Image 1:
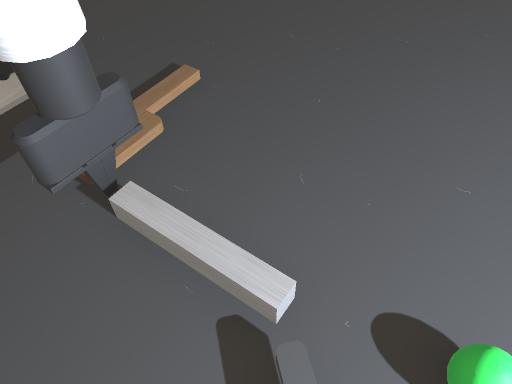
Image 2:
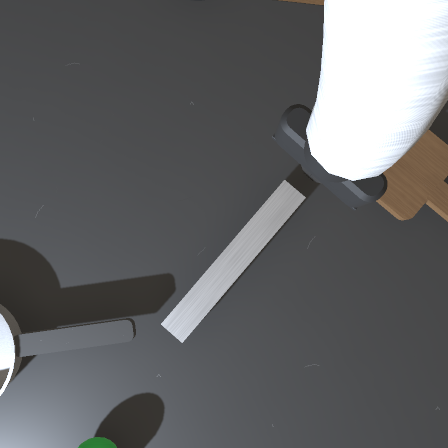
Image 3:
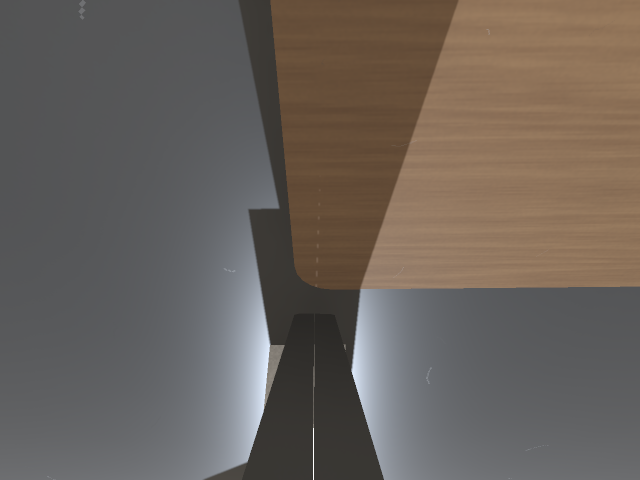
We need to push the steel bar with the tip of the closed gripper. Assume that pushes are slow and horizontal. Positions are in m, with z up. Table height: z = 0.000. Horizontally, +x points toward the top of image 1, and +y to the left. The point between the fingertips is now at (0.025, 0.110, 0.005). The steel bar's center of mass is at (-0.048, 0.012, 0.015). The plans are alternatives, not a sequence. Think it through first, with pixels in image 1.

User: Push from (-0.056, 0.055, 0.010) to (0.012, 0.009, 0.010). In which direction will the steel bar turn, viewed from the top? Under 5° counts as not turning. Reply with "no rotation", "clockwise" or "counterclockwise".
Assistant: Center of mass: (196, 245)
Path: (148, 256) to (205, 197)
Looking along the push, its line passes 0.032 m left of the center of mass.
Pushing on the left turns it clockwise.
Answer: clockwise

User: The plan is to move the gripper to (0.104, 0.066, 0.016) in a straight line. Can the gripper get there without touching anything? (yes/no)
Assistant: Path of the gripper's tip: (111, 192) to (161, 133)
Height above the table: 0.005 m to 0.016 m
Nothing is in the way.
Answer: yes

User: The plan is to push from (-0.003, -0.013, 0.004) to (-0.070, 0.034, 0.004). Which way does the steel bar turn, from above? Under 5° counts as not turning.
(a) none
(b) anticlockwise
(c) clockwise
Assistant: Center of mass: (196, 245)
Path: (226, 213) to (170, 273)
Looking along the push, its line passes 0.006 m right of the center of mass.
Pushing on the right turns it counterclockwise.
Answer: b

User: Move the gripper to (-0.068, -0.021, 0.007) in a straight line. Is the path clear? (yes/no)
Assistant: Path of the gripper's tip: (111, 192) to (232, 268)
Height above the table: 0.005 m to 0.007 m
After 0.021 m, a finger hits the steel bar at (130, 180).
Answer: no

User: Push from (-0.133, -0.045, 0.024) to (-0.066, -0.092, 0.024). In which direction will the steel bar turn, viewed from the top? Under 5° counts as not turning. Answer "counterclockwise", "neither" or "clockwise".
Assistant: Center of mass: (196, 245)
Path: (258, 334) to (313, 256)
Looking along the push, its line passes 0.095 m right of the center of mass.
Pushing on the right turns it counterclockwise.
Answer: counterclockwise

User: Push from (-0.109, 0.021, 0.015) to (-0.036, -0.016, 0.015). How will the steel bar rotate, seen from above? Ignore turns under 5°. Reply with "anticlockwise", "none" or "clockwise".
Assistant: Center of mass: (196, 245)
Path: (178, 308) to (227, 234)
Looking along the push, its line passes 0.019 m right of the center of mass.
Pushing on the right turns it counterclockwise.
Answer: anticlockwise
